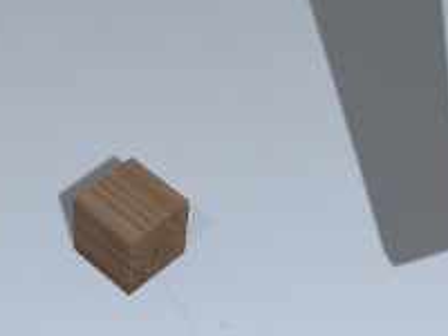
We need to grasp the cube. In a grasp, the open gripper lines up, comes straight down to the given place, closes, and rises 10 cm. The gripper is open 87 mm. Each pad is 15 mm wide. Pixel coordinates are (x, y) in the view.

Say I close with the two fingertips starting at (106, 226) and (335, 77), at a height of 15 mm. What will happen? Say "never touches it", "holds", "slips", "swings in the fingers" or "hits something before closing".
hits something before closing
